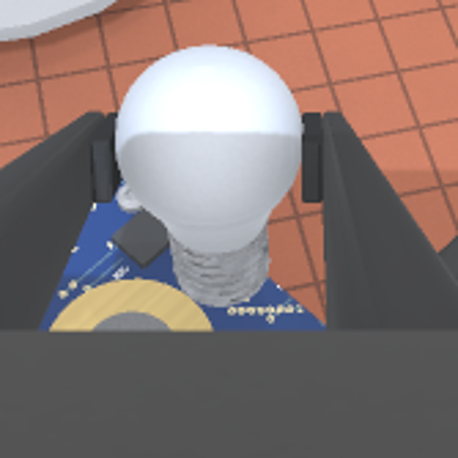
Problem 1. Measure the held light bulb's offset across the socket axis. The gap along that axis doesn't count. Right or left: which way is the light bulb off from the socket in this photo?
It's off to the right.
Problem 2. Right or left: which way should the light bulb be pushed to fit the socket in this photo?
It should be pushed to the left.
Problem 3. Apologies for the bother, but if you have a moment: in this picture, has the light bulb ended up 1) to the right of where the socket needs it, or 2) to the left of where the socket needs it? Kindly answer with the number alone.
1
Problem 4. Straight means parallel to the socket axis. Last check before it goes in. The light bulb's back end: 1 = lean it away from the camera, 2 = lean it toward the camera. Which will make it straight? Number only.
2
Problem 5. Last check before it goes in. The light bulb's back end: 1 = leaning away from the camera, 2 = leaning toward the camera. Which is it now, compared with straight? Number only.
1
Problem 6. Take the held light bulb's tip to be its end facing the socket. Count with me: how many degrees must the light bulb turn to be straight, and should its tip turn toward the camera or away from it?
5 degrees, away from the camera.
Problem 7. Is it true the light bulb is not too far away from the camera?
No
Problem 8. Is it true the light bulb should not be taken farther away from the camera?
Yes
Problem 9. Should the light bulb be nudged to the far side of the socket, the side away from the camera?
No
